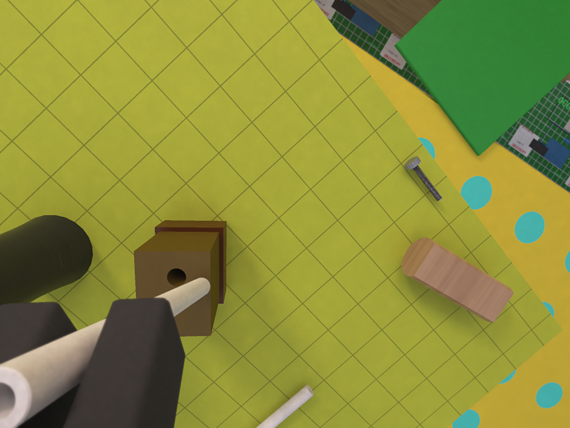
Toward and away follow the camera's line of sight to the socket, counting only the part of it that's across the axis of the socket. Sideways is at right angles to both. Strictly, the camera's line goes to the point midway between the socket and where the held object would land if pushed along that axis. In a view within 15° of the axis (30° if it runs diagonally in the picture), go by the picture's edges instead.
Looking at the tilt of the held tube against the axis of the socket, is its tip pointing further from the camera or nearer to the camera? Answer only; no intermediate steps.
further

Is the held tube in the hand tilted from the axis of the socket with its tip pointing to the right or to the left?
right

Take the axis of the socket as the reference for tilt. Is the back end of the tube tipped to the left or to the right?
left
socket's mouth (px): (176,277)
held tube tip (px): (201,286)
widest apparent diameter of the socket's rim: 19 px
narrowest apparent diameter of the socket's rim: 18 px
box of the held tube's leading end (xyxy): [192, 277, 210, 295]
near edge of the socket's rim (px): (180,269)
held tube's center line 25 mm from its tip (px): (183,296)
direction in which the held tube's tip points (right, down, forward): [-0.01, 0.09, 1.00]
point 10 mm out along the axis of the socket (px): (170,286)
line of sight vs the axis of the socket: 24°
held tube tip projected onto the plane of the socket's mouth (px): (203,281)
